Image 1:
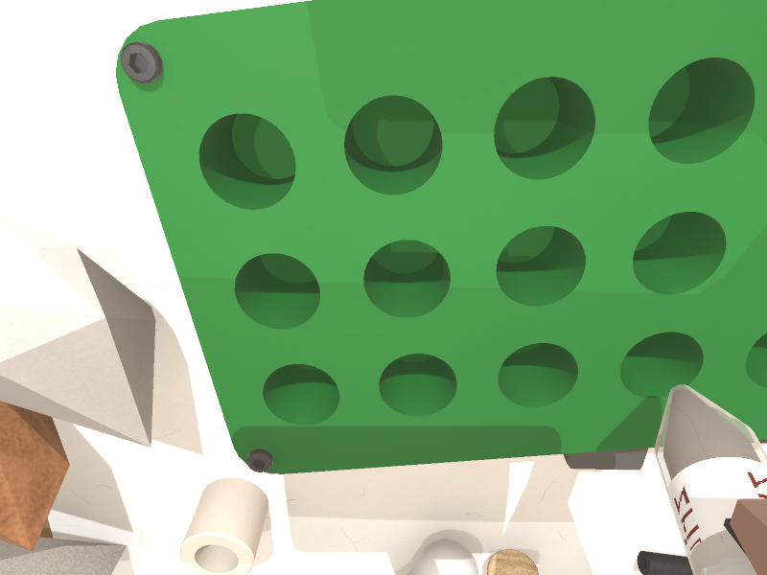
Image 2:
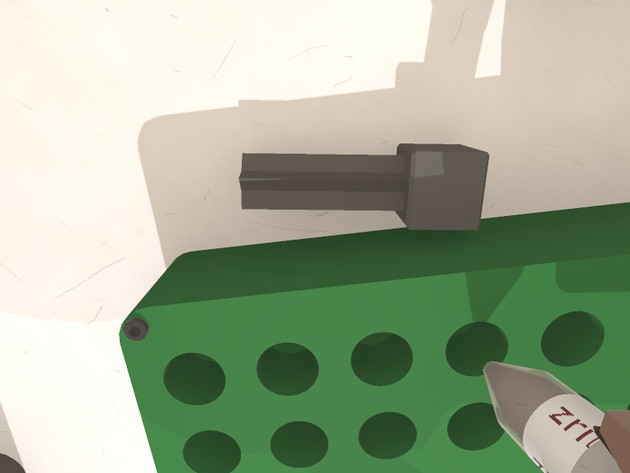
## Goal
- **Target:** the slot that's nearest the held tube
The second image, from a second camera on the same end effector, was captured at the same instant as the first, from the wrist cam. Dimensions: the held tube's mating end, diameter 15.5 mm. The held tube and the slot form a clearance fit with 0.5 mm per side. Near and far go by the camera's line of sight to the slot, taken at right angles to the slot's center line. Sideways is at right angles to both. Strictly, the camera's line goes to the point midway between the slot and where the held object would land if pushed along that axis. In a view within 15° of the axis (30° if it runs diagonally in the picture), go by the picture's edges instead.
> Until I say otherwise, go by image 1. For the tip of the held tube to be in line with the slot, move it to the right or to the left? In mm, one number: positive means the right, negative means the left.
0.2

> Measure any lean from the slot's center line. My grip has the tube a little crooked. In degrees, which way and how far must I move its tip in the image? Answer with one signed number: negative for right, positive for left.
10°

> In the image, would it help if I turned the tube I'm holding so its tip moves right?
No
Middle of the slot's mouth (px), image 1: (661, 366)
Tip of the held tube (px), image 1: (680, 392)
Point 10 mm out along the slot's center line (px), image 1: (685, 397)
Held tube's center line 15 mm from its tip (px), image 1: (707, 453)
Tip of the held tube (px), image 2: (490, 368)
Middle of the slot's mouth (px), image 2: (476, 349)
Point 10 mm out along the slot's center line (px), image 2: (492, 372)
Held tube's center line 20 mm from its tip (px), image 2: (548, 420)
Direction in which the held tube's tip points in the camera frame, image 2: [-0.19, -0.23, 0.96]
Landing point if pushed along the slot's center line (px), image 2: (477, 349)
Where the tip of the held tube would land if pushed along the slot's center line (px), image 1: (660, 366)
